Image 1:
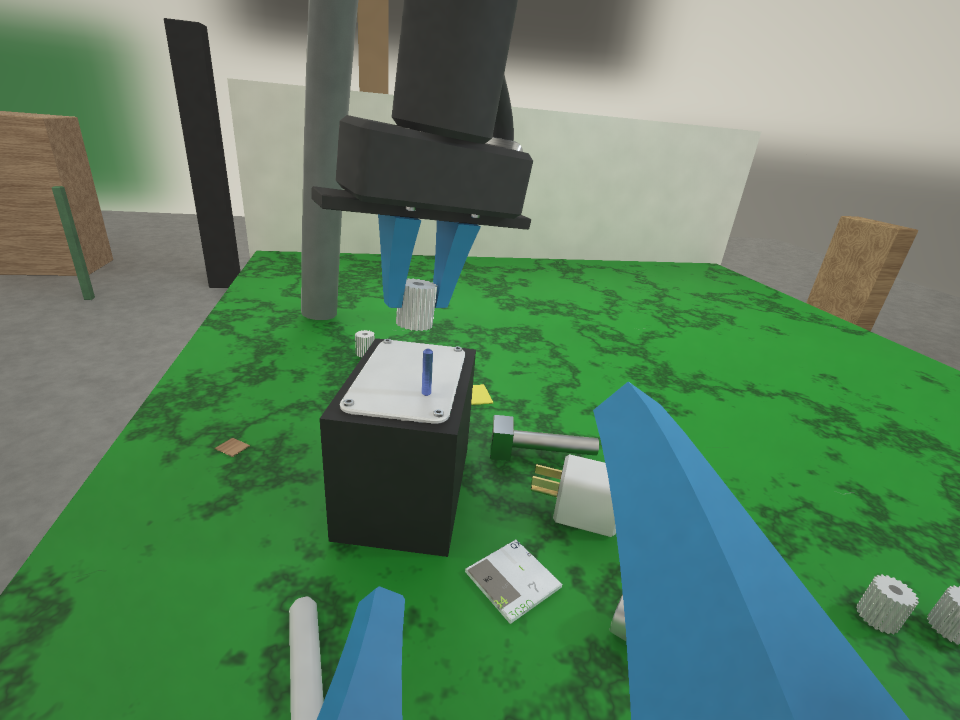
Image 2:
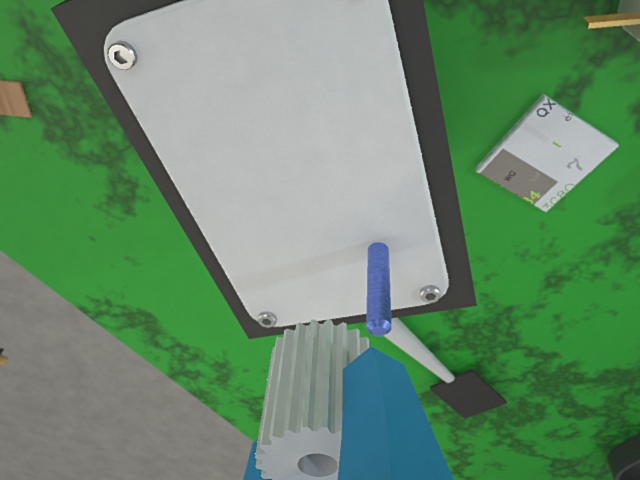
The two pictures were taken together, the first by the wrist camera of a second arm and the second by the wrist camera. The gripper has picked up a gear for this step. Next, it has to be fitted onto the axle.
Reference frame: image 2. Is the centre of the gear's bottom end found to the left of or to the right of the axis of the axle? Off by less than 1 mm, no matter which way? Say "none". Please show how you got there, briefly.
Leading end at (323, 356), axle at (378, 331)
Gap along the axis ≈ 10.9 mm
Pushed straight on, it lands at (327, 315)
Its miss has a component of 52.4 px left
Scale that way ≈ 4.68 px/mm
Offset = 52.4 / 4.68 = 11.2 mm
So: Left
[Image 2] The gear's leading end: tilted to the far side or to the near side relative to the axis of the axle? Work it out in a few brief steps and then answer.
Leading end at (323, 356)
20 mm back along its center line: (318, 449)
If it were straight, that would be at (313, 454)
The difference has a component of 5.3 px to the near side
At about 3.1 px/mm, that's 5.3 / 3.1 = 1.7 mm
Its tail end leans asin(1.7 / 20) = 5° that way, so its leading end points to the far side
So: Far side
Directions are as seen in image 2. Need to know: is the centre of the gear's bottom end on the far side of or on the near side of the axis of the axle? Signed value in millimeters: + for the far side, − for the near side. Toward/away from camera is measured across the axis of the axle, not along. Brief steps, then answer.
Image 2: leading end at (323, 356), axle at (378, 331)
Image 1: leading end at (414, 324), axle at (428, 349)
Let g be the gap along the axis, d the offset away from image 2's camera, and s the offset to the right in image 2
s ≈ -11.2 mm
In image 2 it looks 5.0 mm out along the axis: 0.76 g + 0.65 d + 0.04 s = 5.0
In image 1 it looks 13.6 mm out along the axis: 0.9 g - 0.39 d - 0.19 s = 13.6
Solving: g = 10.9 mm, d = -4.3 mm
So: -4.3
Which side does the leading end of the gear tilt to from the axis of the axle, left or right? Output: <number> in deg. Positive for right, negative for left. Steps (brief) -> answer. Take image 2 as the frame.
Leading end at (323, 356)
20 mm back along its center line: (318, 449)
If it were straight, that would be at (313, 454)
The difference has a component of 5.1 px right
At about 6.09 px/mm, that's 5.1 / 6.09 = 0.8 mm
Its tail end leans asin(0.8 / 20) = 2° that way, so its leading end points left
So: -2
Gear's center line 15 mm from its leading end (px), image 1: (417, 298)
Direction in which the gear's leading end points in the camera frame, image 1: [-0.15, 0.91, 0.38]
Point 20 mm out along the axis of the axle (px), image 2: (379, 414)
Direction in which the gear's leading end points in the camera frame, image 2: [0.04, -0.56, 0.82]
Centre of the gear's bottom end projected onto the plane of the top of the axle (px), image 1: (413, 342)
